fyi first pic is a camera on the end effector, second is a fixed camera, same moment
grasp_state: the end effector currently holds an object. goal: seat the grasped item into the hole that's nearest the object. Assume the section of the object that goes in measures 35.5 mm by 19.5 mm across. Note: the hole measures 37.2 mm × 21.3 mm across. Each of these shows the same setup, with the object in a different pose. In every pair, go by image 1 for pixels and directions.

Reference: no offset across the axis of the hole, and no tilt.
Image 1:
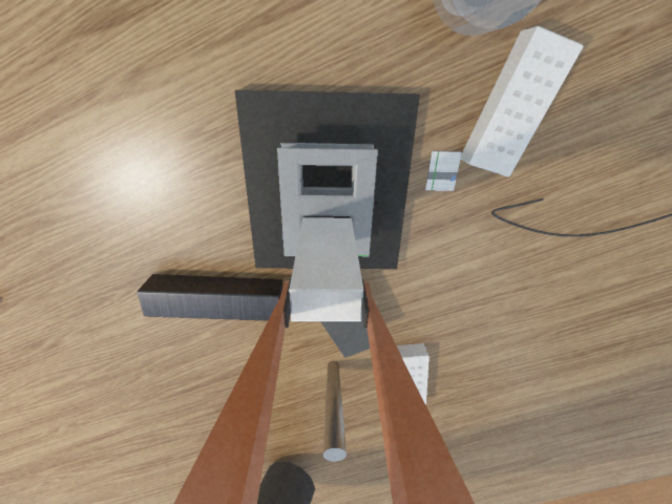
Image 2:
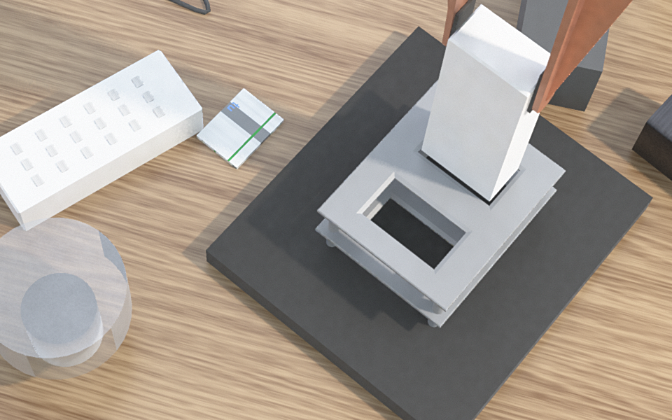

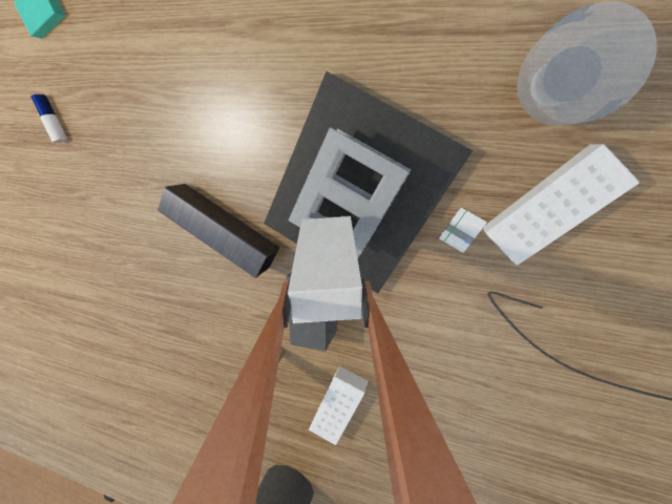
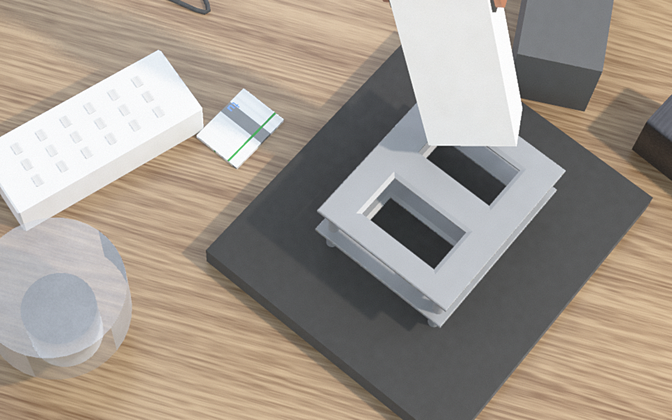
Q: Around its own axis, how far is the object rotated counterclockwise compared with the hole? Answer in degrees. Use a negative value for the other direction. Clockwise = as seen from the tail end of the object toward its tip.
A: 30

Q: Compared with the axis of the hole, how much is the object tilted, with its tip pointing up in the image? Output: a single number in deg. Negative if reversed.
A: 9

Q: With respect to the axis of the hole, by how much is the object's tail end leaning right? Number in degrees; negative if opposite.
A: 18
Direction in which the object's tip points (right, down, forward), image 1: [-0.02, -0.47, 0.88]

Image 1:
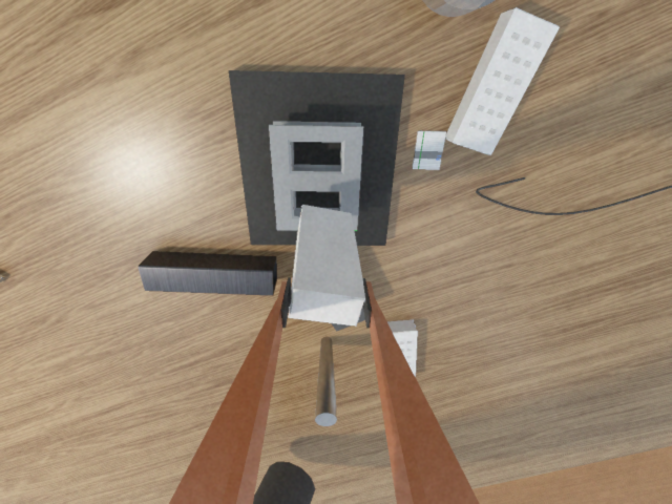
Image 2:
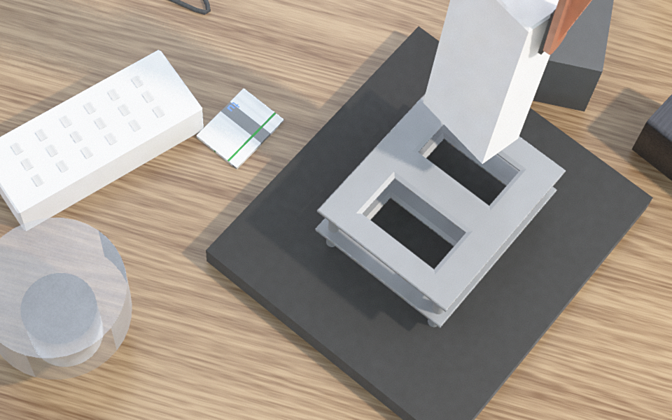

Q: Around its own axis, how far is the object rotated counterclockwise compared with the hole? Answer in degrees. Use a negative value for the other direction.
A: -11

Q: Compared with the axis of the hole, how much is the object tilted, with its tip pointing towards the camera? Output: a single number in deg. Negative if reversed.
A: 5

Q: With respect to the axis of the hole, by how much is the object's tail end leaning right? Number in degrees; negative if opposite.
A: 2
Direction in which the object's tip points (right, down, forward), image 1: [-0.04, -0.56, 0.82]

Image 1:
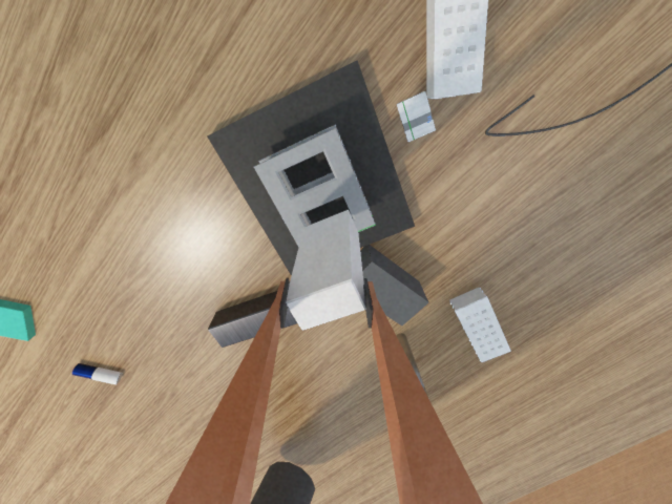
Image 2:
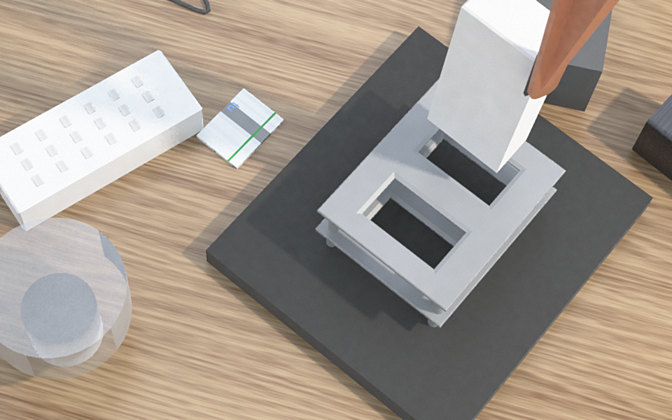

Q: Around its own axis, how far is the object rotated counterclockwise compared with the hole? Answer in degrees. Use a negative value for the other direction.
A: 0

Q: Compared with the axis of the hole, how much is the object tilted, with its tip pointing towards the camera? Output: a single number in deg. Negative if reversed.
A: 0

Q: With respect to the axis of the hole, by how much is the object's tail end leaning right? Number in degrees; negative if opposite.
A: -2
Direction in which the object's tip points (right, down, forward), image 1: [0.02, -0.48, 0.88]
